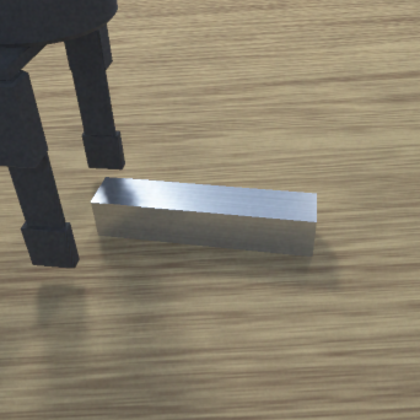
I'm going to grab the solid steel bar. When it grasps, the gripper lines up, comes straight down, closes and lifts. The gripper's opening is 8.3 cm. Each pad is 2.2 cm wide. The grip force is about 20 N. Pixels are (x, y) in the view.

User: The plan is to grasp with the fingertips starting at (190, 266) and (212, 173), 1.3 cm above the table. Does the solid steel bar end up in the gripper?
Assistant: Yes.
